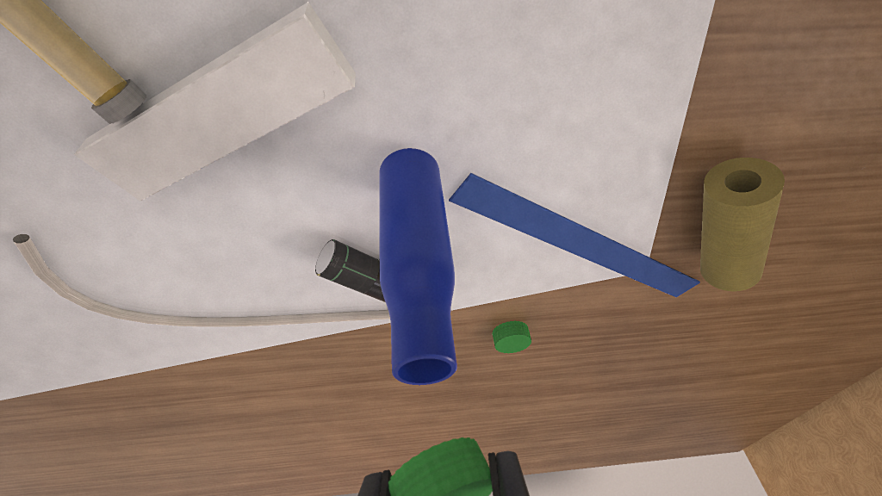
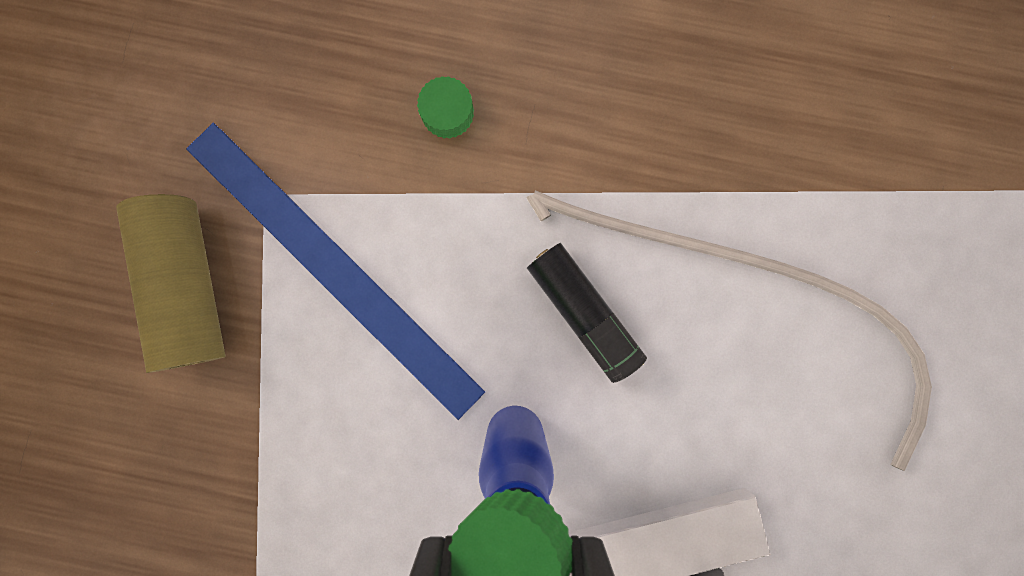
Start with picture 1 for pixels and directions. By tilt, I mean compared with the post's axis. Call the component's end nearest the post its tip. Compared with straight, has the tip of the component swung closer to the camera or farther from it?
farther
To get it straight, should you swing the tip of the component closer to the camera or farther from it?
closer
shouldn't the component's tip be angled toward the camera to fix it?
yes
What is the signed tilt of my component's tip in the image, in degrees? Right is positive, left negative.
-18°
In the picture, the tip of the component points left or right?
left
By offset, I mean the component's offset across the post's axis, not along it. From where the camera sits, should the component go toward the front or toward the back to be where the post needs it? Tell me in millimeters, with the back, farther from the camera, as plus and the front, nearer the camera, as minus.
-4 mm
